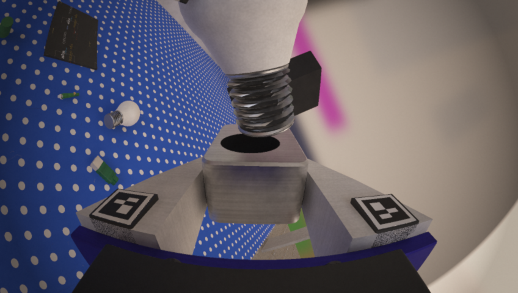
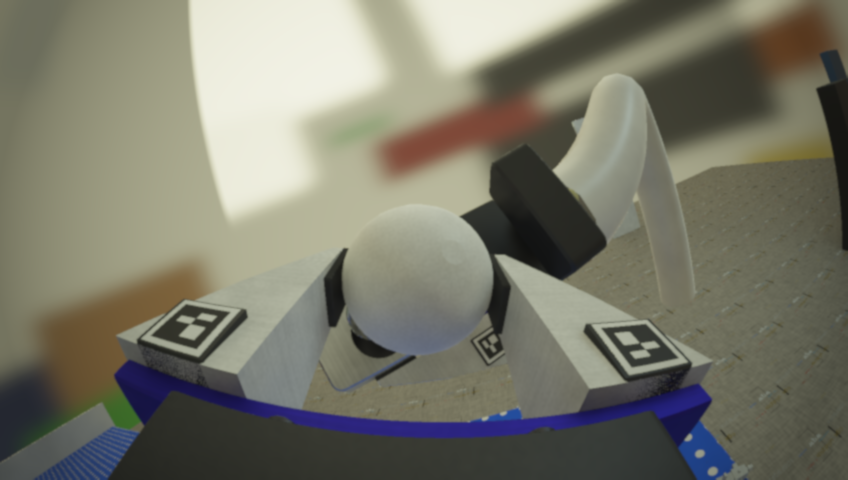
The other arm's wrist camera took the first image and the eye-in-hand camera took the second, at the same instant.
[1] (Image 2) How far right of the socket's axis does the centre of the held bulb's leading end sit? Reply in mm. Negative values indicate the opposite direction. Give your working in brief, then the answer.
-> Leading end at (371, 314), socket at (378, 331)
Gap along the axis ≈ 8.9 mm
Pushed straight in, it lands at (372, 319)
Its miss has a component of 6.9 px left
Scale that way ≈ 2.02 px/mm
Offset = 6.9 / 2.02 = 3.4 mm
So: -3.4
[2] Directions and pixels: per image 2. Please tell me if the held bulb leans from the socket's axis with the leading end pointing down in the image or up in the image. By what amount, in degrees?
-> up, 2 degrees
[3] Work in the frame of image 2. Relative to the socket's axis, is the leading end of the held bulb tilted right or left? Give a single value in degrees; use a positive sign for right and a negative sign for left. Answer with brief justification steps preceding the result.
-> Leading end at (371, 314)
50 mm back along its center line: (411, 284)
If it were straight, that would be at (367, 273)
The difference has a component of 44.1 px right
At about 3.09 px/mm, that's 44.1 / 3.09 = 14.3 mm
Its back end leans asin(14.3 / 50) = 17° that way, so its leading end points left
So: -17
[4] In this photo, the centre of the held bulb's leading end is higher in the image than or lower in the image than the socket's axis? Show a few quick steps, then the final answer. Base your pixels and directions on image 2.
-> Leading end at (371, 314), socket at (378, 331)
Gap along the axis ≈ 8.9 mm
Pushed straight in, it lands at (372, 319)
Its miss has a component of 11.7 px up in the image
Scale that way ≈ 1.95 px/mm
Offset = 11.7 / 1.95 = 6.0 mm
So: higher
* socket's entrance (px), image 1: (250, 141)
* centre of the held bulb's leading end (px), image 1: (266, 123)
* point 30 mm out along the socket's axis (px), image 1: (251, 75)
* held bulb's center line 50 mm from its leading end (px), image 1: (245, 6)
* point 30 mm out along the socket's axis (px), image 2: (377, 315)
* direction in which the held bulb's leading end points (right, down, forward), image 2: [-0.41, 0.41, 0.82]
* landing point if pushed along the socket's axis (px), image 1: (265, 142)
